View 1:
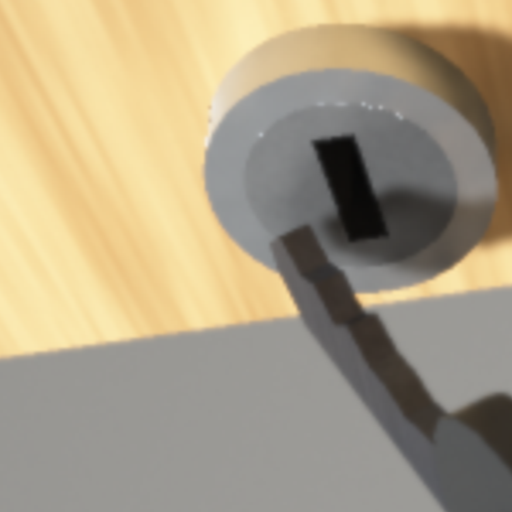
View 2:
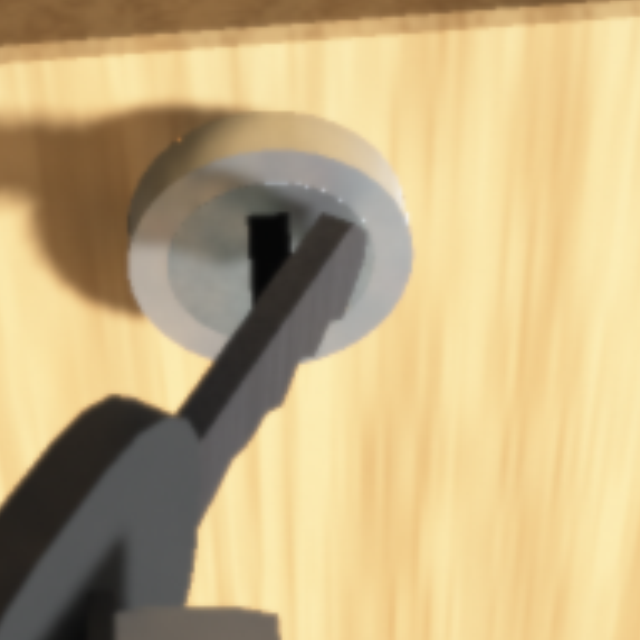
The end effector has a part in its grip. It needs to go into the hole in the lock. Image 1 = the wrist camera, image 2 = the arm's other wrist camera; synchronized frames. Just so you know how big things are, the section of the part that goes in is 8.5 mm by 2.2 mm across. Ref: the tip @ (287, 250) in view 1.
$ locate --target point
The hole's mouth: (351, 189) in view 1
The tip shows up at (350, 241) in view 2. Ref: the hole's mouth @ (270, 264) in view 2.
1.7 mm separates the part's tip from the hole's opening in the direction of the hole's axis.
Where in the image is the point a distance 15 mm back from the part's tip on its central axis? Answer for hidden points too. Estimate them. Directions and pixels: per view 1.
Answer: (388, 381)
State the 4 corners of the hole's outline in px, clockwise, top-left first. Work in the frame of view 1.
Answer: (311, 139), (354, 133), (389, 236), (349, 241)
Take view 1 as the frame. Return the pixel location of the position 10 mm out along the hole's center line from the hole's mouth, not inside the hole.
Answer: (346, 295)
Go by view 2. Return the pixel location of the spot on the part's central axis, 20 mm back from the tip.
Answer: (216, 434)
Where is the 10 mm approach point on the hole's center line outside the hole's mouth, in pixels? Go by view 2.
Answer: (281, 365)
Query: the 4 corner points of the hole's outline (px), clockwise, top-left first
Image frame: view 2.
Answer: (246, 214), (289, 211), (293, 312), (251, 315)
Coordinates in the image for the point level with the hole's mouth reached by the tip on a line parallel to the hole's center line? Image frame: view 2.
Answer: (347, 225)
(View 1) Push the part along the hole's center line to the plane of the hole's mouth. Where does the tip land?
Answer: (289, 233)
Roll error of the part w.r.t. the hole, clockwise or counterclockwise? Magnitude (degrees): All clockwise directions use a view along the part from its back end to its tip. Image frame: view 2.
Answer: 5 degrees clockwise
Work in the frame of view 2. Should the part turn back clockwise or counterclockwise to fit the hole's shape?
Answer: counterclockwise
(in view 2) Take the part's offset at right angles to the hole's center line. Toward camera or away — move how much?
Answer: 2.5 mm away from the camera.
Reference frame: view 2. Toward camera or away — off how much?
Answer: 2.5 mm toward the camera.
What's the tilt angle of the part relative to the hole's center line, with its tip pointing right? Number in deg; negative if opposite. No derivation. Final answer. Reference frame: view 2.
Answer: 29
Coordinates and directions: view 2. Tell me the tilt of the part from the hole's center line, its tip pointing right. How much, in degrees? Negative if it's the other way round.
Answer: 29
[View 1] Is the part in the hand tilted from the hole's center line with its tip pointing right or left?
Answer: Left
